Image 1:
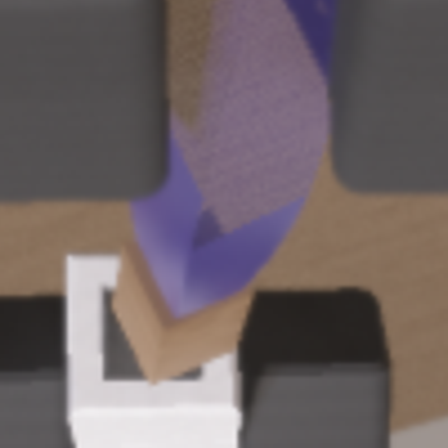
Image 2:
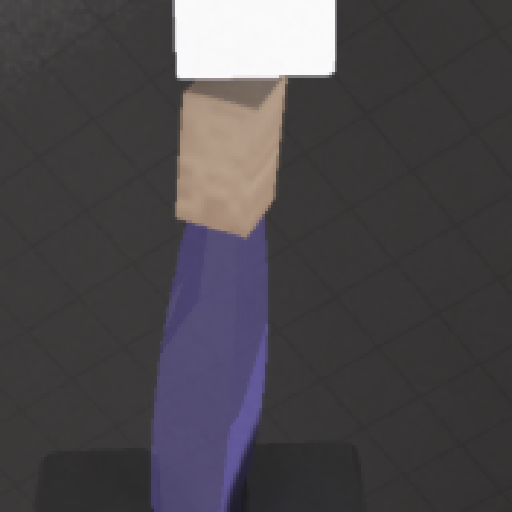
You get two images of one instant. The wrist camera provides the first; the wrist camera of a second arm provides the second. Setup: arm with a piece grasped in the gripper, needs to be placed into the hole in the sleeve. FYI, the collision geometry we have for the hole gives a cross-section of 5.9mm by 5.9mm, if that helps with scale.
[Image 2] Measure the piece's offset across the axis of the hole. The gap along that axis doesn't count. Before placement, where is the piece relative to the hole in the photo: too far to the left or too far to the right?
It's too far to the left.
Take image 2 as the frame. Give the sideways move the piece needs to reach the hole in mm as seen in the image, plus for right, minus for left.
+1 mm
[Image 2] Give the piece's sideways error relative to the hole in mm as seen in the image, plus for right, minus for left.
-1 mm
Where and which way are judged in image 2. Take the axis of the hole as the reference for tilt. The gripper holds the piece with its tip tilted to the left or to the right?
The tip is tilted to the right.
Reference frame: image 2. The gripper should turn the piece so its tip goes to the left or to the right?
So the tip goes to the left.
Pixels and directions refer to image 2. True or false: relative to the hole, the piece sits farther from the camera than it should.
False
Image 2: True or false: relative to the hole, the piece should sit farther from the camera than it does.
True
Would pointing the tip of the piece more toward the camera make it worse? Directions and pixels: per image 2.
Yes
